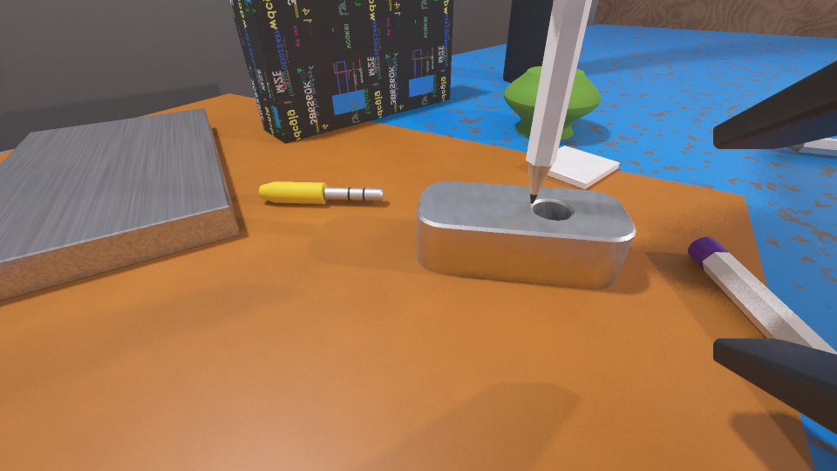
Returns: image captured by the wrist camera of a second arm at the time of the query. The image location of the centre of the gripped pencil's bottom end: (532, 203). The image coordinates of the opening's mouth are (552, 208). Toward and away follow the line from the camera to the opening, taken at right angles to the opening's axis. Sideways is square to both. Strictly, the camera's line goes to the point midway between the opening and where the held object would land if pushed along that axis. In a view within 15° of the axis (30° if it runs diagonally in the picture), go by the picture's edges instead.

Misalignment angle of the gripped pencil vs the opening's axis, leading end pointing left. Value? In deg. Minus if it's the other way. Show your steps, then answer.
Leading end at (532, 203)
50 mm back along its center line: (560, 59)
If it were straight, that would be at (560, 59)
The difference has a component of 0.0 px left
At about 3.5 px/mm, that's 0.0 / 3.5 = 0.0 mm
Its back end leans asin(0.0 / 50) = 0° that way
Answer: 0
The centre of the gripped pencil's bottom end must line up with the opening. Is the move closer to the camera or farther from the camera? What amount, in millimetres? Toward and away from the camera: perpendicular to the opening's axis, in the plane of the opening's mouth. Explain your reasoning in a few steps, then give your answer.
Leading end at (532, 203), opening at (552, 208)
Gap along the axis ≈ 0.1 mm
Pushed straight in, it lands at (531, 203)
Its miss has a component of 2.1 px farther from the camera
Scale that way ≈ 1.31 px/mm
Offset = 2.1 / 1.31 = 1.6 mm
Answer: Closer, 1.6 mm
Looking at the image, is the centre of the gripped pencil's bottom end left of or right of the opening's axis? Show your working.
Leading end at (532, 203), opening at (552, 208)
Gap along the axis ≈ 0.1 mm
Pushed straight in, it lands at (531, 203)
Its miss has a component of 20.8 px left
Scale that way ≈ 2.78 px/mm
Offset = 20.8 / 2.78 = 7.5 mm
Answer: Left
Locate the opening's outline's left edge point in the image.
(533, 205)
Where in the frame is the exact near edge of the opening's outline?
(550, 218)
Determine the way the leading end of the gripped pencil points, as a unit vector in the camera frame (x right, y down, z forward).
[0.01, 0.81, 0.58]
